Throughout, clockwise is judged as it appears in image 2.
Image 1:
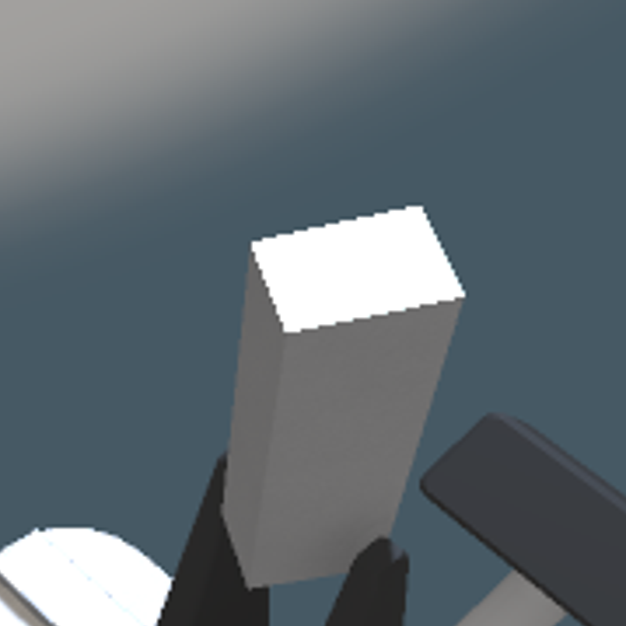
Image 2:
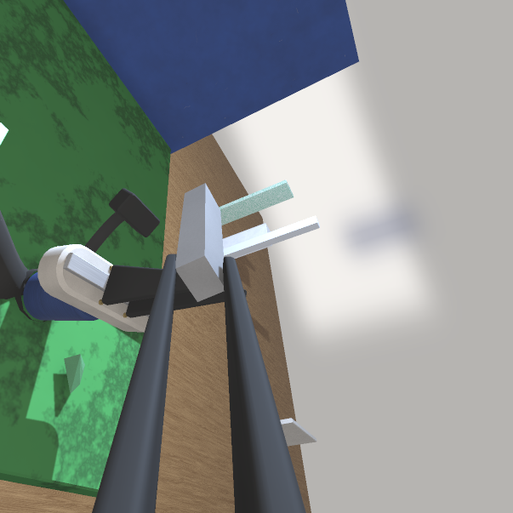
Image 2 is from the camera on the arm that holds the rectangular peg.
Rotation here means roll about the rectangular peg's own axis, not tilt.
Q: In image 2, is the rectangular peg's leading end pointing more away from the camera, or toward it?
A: away
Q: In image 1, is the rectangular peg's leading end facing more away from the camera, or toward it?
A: toward
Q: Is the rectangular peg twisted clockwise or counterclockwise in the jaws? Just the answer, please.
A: counterclockwise
